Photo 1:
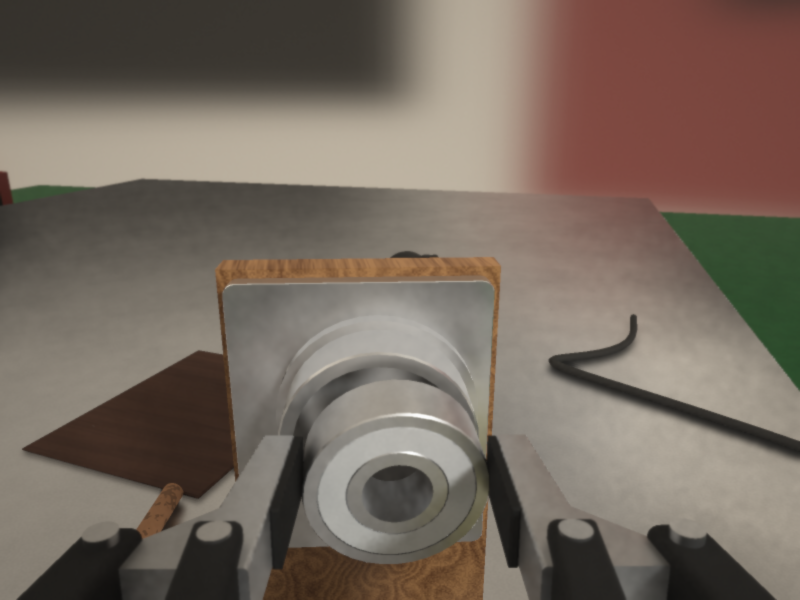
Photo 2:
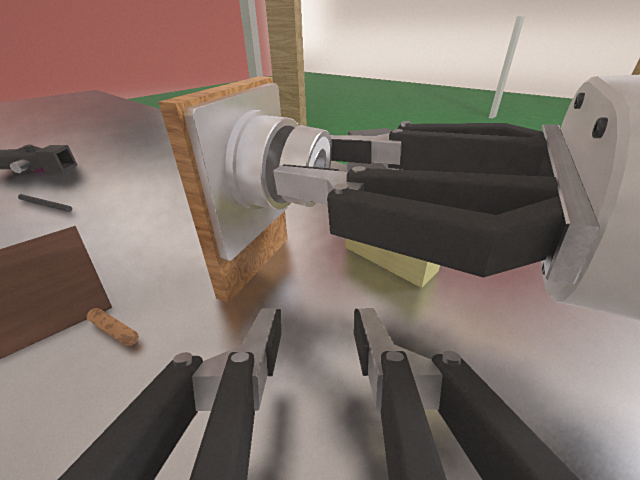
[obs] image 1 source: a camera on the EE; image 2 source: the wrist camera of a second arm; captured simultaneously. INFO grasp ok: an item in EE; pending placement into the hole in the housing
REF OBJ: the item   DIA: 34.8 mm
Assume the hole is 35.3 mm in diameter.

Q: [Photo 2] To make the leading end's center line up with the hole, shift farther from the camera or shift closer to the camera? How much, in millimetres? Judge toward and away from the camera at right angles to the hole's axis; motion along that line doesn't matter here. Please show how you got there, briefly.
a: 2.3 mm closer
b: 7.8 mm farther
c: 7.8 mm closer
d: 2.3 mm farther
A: Photo 2: leading end at (295, 164), hole at (286, 165)
Photo 1: leading end at (391, 454), hole at (379, 445)
Let g be the gap along the axis, d the offset away from photo 2's camera, and s the offset downward in photo 2
s ≈ -1.1 mm
In photo 2 it looks 4.2 mm out along the axis: 0.88 g + 0.48 d = 4.2
In photo 1 it looks 2.5 mm across the axis (right is positive): 0.9 d - 0.43 s = 2.5
Solving: g = 3.5 mm, d = 2.3 mm
So: a
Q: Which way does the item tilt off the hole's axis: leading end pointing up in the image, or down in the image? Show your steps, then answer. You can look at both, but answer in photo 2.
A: Leading end at (295, 164)
10 mm back along its center line: (315, 169)
If it were straight, that would be at (315, 167)
The difference has a component of 1.4 px down in the image
At about 2.26 px/mm, that's 1.4 / 2.26 = 0.6 mm
Its rear end leans asin(0.6 / 10) = 3° that way, so its leading end points up in the image
So: up
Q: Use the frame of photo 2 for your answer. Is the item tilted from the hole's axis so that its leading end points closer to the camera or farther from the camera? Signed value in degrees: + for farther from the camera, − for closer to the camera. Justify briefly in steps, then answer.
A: If it were straight, the item would be seen about 63° from end-on
It's seen about 68° from end-on
Its rear end leans 68 - 63 = 5° farther from the camera, so its leading end points closer to the camera
So: -5
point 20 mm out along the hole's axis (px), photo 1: (381, 507)
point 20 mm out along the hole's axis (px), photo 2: (326, 172)
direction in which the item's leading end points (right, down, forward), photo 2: [-0.93, -0.27, 0.25]
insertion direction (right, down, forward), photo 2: [-0.91, -0.22, 0.35]
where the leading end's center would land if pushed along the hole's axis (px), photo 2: (289, 163)
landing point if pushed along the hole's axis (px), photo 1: (391, 445)
